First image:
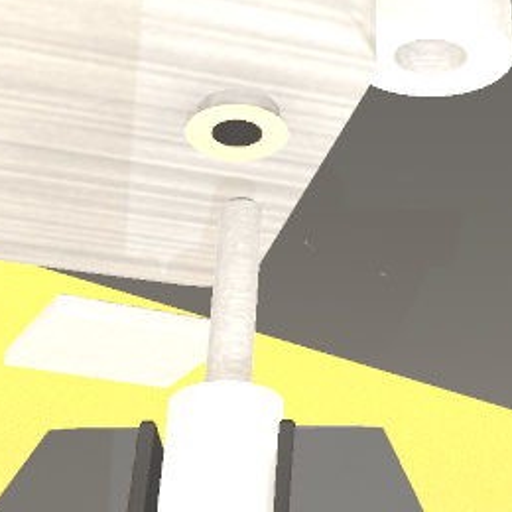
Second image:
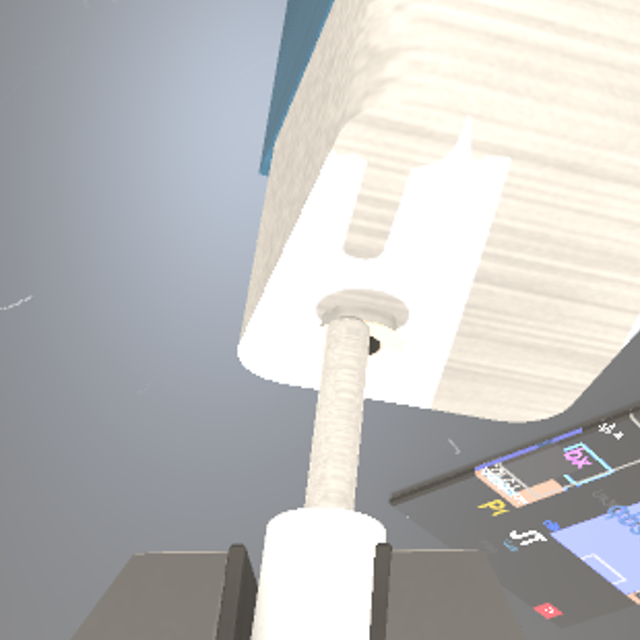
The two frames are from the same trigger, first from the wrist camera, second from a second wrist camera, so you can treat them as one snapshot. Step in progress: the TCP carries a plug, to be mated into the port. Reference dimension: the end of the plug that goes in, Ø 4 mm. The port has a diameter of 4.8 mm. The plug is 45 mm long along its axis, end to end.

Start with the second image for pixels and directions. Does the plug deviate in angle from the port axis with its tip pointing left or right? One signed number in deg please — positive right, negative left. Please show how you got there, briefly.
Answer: Tip at (349, 323)
20 mm back along its center line: (323, 558)
If it were straight, that would be at (323, 558)
The difference has a component of 0.0 px left
At about 12.62 px/mm, that's 0.0 / 12.62 = 0.0 mm
Its tail end leans asin(0.0 / 20) = 0° that way
Answer: 0
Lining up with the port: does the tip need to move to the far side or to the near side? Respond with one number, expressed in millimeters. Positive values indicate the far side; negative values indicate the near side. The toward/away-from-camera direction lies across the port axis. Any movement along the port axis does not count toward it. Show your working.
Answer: The second image: tip at (349, 323), port at (357, 344)
The first image: tip at (241, 204), port at (237, 133)
Let g be the gap along the axis, d the offset away from the second image's camera, and s the offset to the right in the second image
s ≈ -0.9 mm
In the second image it looks -1.8 mm out along the axis: 0.89 g + 0.46 d = -1.8
In the first image it looks 6.5 mm out along the axis: 0.85 g - 0.52 d = 6.5
Solving: g = 2.4 mm, d = -8.6 mm
Answer: 8.6
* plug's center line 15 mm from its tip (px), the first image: (229, 367)
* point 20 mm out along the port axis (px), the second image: (334, 565)
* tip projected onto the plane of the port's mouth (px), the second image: (351, 299)
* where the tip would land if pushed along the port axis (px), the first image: (243, 181)
